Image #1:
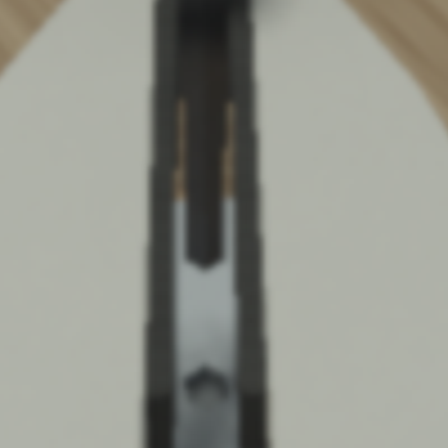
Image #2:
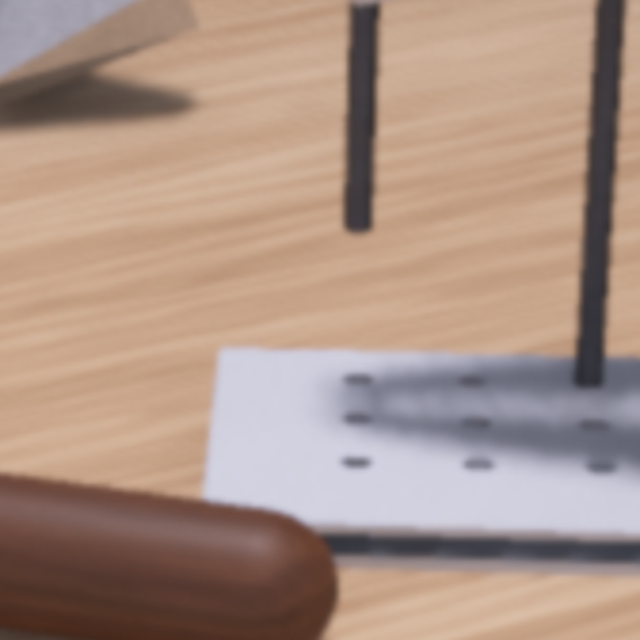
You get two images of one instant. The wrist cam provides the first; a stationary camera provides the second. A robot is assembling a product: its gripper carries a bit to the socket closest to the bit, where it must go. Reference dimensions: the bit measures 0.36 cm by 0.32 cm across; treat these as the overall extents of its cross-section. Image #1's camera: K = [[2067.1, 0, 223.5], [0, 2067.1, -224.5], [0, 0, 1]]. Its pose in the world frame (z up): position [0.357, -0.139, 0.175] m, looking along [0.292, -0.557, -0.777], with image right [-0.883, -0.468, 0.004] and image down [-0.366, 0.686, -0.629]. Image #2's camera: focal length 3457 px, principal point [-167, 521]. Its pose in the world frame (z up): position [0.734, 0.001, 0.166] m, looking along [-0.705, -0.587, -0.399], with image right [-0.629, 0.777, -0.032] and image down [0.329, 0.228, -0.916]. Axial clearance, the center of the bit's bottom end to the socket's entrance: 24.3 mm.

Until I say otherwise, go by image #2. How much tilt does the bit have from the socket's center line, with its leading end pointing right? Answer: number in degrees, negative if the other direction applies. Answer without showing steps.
0.0

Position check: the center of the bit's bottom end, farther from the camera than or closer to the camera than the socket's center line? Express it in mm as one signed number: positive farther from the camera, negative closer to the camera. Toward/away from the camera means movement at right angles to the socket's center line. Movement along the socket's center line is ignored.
0

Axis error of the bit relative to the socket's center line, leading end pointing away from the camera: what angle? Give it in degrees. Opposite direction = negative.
0.0

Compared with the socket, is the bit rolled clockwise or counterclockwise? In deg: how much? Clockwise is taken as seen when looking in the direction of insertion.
Clockwise, 2.2°
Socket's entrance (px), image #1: [206, 387]
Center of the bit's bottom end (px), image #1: [205, 251]
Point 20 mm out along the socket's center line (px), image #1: [205, 284]
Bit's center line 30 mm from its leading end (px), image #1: [203, 41]
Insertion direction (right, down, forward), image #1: [0.00, 0.63, 0.78]
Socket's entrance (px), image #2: [357, 419]
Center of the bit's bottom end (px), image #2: [357, 230]
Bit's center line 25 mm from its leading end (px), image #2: [363, 27]
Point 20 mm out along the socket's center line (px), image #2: [361, 264]
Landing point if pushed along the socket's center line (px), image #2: [352, 419]
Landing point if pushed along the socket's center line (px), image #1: [206, 380]
